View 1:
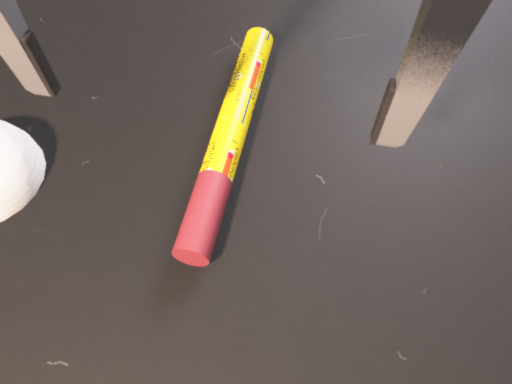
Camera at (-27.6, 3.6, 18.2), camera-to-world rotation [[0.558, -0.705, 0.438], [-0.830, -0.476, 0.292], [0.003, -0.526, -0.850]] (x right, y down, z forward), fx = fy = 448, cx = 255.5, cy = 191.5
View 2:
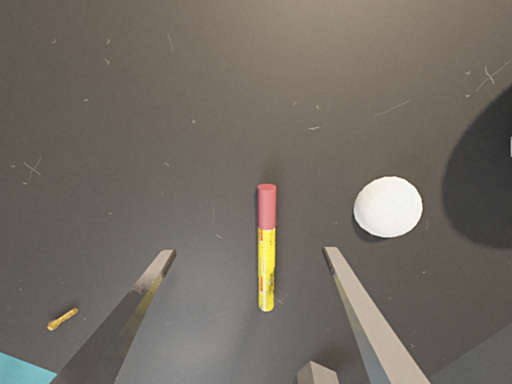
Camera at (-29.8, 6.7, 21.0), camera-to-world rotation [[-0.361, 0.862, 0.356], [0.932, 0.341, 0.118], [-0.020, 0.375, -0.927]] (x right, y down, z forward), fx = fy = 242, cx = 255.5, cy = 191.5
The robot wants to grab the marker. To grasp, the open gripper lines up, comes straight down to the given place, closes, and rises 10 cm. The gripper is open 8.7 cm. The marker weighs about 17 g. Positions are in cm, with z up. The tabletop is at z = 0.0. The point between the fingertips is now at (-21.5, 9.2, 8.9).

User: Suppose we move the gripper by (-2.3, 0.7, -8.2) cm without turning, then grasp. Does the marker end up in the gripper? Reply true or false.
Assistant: false

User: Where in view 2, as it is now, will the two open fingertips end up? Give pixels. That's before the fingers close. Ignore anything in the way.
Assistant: (219, 178) and (318, 175)

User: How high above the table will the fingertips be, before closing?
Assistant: 0.7 cm
